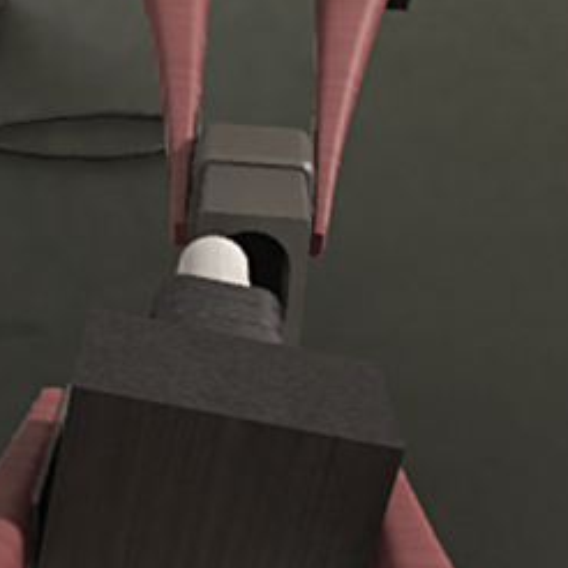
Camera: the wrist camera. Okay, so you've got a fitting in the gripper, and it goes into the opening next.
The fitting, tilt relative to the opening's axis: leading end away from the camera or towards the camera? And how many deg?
1° away
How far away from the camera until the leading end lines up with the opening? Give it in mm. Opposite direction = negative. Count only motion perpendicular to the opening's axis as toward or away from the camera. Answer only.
2
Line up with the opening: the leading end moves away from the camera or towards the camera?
Away
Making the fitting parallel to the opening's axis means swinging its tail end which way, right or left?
Left
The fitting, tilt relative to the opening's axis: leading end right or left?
Left
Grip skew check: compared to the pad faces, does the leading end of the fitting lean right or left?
Left
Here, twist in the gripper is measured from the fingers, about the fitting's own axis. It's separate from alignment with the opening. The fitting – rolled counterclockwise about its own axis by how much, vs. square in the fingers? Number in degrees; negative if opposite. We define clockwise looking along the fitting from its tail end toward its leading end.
-8
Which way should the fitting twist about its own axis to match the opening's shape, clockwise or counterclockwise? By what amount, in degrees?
8° counterclockwise
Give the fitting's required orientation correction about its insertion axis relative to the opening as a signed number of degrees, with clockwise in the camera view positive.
-8°
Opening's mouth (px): (247, 300)
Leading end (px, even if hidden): (205, 300)
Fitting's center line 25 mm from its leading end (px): (204, 380)
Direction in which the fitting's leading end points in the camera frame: [-0.01, -0.40, 0.92]
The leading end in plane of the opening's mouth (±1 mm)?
No
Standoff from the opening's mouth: 7 mm
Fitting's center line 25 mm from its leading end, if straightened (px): (197, 384)
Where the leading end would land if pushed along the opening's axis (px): (207, 281)
